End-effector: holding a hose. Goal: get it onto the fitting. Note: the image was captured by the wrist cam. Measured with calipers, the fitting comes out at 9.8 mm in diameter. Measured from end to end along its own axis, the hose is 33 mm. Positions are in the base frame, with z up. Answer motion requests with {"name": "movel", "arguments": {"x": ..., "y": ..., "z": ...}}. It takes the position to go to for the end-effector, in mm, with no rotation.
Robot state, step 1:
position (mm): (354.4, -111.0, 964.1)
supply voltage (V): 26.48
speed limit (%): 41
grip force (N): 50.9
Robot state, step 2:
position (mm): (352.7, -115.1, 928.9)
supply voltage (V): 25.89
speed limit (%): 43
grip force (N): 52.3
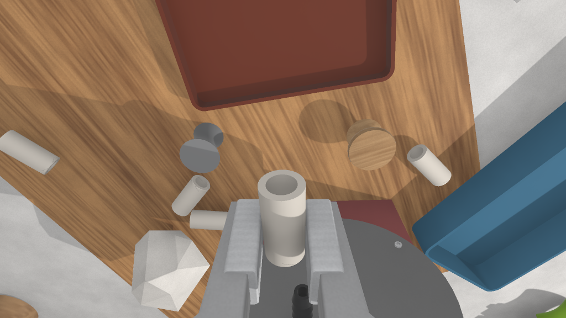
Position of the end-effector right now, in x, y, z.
(352.7, -115.1, 928.9)
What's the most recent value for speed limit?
43%
